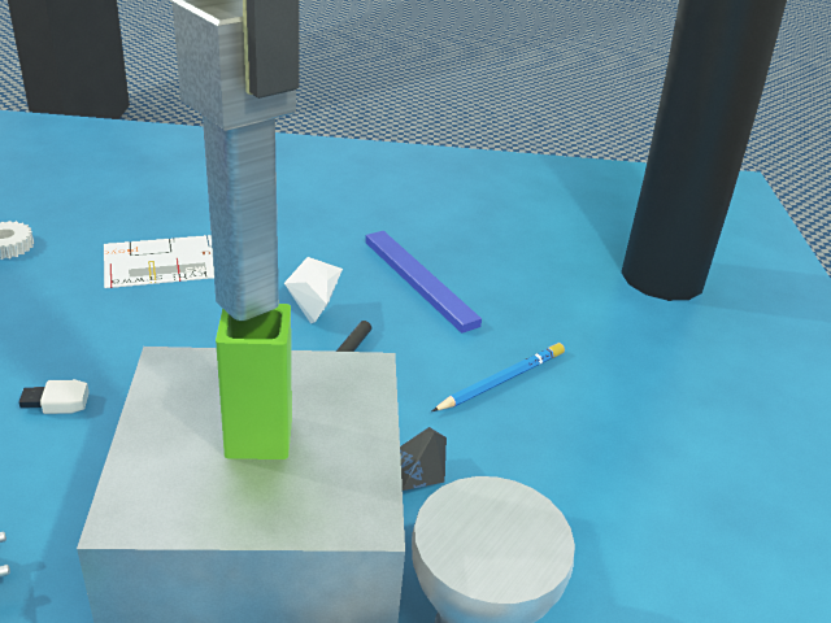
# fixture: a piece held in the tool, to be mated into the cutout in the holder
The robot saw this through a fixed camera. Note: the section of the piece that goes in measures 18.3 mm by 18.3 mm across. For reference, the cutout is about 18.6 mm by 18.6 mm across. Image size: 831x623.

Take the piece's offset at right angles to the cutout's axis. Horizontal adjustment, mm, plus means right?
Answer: 2.2 mm
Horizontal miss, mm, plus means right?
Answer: -2.2 mm
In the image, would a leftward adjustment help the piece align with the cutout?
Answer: No
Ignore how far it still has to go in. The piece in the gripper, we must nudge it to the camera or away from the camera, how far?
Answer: To the camera, 5.7 mm.
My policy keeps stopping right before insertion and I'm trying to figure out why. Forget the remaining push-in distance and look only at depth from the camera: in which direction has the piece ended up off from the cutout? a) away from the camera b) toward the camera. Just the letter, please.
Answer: a
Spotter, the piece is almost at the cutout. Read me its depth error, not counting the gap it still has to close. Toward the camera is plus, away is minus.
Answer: -5.7 mm
